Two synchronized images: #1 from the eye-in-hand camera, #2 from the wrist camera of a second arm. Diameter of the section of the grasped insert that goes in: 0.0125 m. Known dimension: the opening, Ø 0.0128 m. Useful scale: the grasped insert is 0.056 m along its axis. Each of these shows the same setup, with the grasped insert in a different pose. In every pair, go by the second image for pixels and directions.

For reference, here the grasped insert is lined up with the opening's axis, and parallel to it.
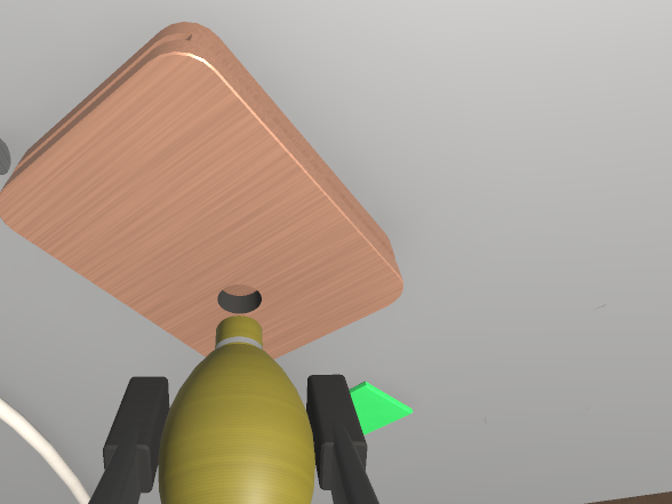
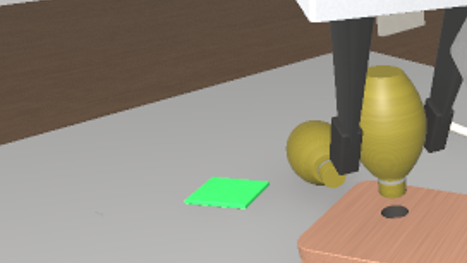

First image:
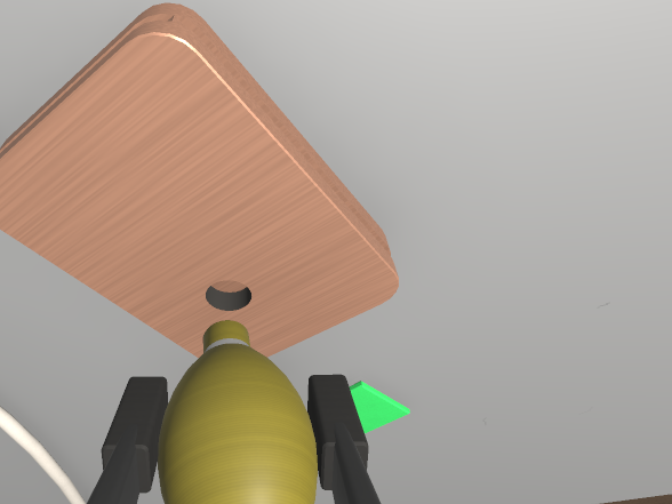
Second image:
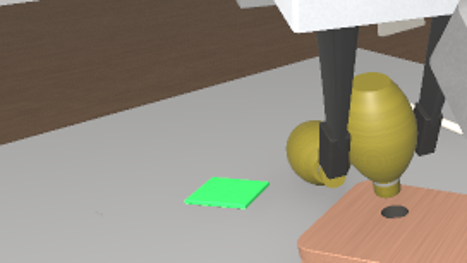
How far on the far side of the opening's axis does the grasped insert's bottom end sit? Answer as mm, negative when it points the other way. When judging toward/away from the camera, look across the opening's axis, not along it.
6.9
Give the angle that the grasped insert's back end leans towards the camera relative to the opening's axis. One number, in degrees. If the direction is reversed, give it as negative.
10

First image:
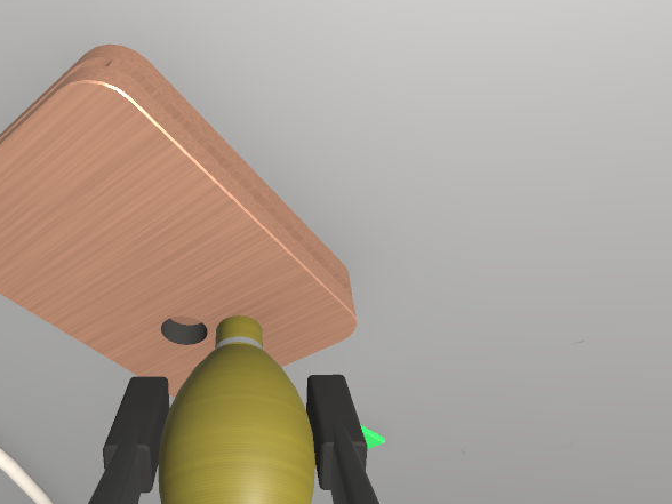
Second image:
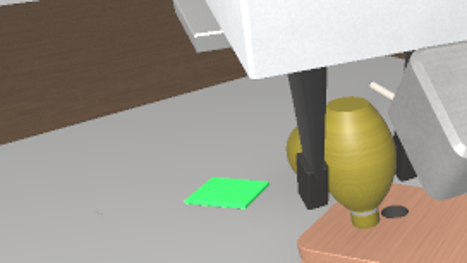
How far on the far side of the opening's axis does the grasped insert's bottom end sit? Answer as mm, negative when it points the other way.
-7.3
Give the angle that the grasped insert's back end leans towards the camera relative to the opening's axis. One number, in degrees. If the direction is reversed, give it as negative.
1

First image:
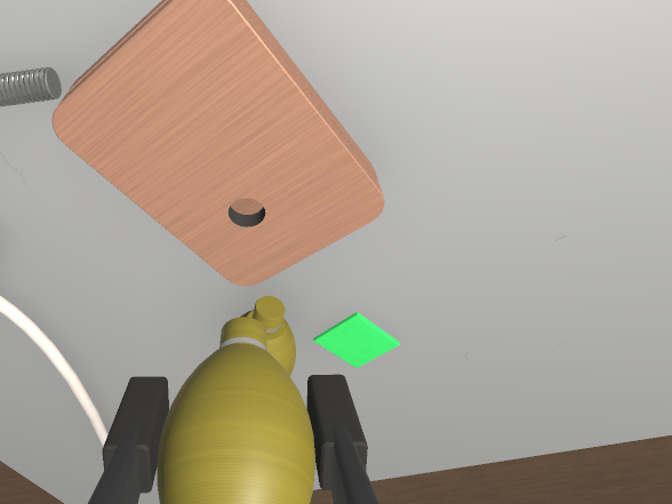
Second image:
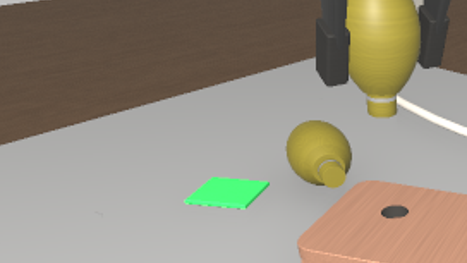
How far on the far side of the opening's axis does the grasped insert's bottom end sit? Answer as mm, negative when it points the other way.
3.2
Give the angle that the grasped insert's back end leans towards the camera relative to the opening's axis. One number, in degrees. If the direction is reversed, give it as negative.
1

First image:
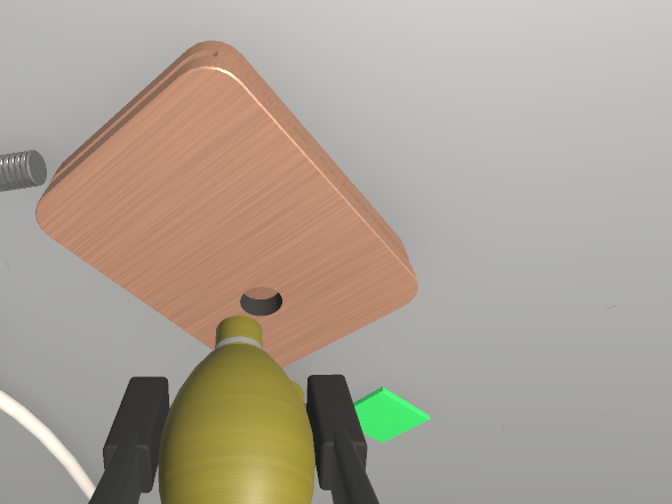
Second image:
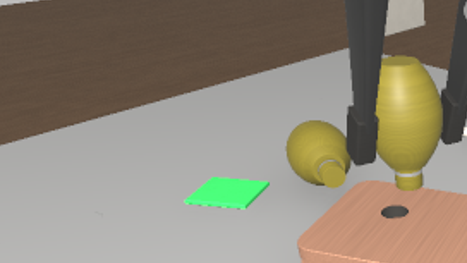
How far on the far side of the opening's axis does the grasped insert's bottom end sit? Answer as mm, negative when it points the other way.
-1.8
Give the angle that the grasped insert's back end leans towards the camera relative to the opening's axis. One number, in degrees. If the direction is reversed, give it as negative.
-2

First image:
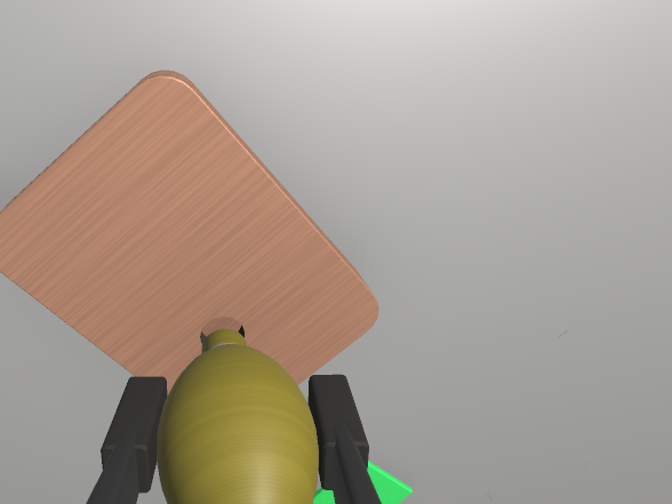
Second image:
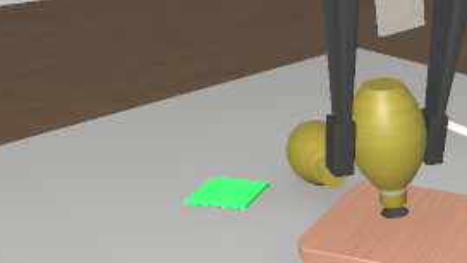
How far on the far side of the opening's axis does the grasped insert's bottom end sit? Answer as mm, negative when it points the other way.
0.0
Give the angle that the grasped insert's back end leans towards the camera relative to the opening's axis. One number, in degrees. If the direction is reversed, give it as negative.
0
